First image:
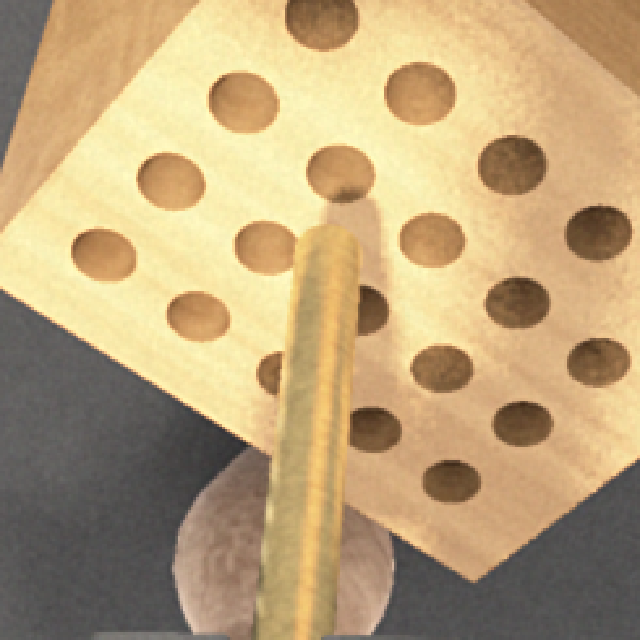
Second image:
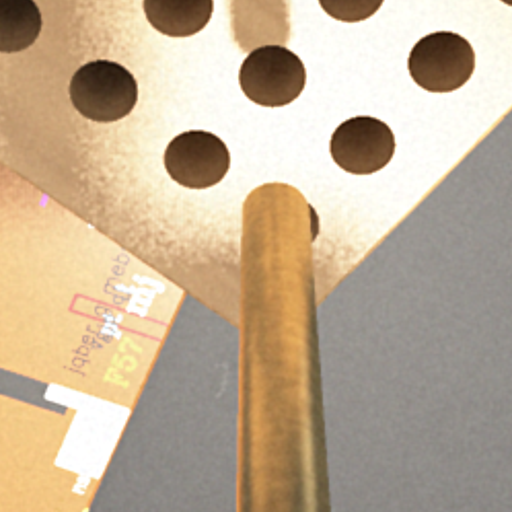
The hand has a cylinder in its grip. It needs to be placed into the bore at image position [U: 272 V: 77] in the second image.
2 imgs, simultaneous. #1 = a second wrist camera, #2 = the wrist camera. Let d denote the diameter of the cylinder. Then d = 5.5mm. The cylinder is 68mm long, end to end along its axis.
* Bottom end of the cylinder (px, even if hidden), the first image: [329, 247]
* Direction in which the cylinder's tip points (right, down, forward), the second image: [-0.02, -0.37, 0.93]
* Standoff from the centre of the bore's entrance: 0.0170 m
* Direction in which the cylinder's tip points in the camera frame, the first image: [0.02, -0.74, 0.68]
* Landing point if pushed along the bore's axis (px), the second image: [272, 118]
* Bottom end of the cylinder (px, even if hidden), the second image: [275, 207]
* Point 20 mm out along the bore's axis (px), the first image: [328, 311]
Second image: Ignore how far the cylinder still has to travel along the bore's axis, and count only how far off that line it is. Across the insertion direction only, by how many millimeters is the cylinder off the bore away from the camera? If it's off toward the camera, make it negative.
+4.2 mm
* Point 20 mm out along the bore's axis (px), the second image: [275, 179]
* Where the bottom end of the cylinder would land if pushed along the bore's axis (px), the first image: [339, 133]
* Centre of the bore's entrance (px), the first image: [340, 174]
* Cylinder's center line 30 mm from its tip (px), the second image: [281, 441]
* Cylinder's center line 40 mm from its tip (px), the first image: [296, 598]
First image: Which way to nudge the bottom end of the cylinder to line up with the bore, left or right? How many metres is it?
Right, 0.0004 m
